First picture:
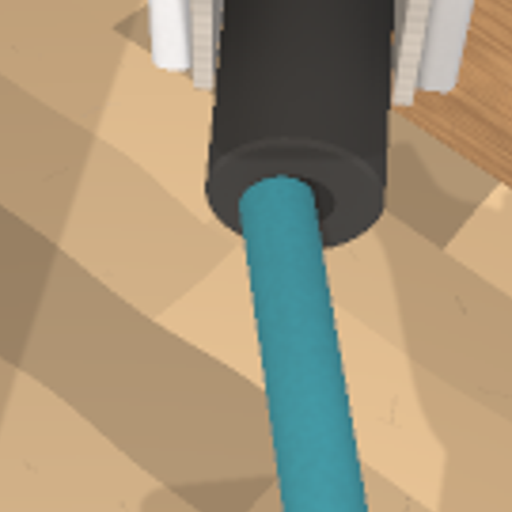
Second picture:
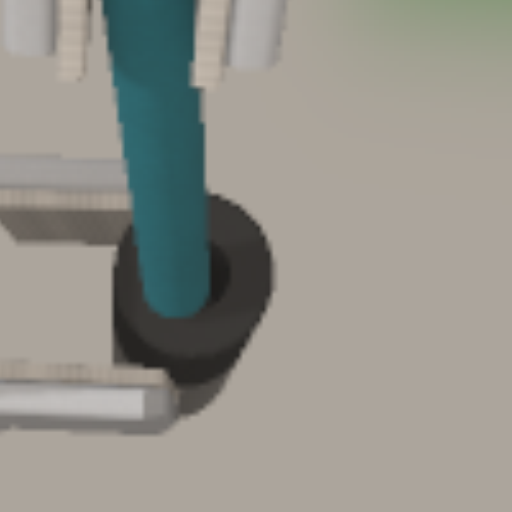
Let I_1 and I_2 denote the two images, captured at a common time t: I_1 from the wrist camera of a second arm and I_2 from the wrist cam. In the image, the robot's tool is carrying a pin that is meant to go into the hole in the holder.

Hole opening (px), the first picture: [294, 201]
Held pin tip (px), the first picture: [275, 195]
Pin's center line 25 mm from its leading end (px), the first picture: [318, 467]
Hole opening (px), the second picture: [193, 274]
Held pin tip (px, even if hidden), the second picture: [177, 289]
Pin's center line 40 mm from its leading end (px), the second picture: [155, 58]
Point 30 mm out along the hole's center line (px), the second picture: [215, 192]
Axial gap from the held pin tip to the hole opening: 1 mm
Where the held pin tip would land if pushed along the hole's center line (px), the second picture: [176, 290]
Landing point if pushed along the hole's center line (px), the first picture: [275, 189]
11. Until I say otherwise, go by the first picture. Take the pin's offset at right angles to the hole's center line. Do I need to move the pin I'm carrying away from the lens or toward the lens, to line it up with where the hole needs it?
I need to move it away from the lens.
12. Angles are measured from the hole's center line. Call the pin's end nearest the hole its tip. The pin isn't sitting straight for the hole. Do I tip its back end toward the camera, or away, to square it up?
Away
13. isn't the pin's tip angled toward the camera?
no
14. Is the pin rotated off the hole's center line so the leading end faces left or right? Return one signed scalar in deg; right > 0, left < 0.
-11
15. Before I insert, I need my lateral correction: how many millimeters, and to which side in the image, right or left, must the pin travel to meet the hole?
2 mm, right
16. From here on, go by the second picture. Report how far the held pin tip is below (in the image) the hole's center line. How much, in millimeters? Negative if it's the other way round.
+2
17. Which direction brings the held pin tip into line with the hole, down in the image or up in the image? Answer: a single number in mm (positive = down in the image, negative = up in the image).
-2
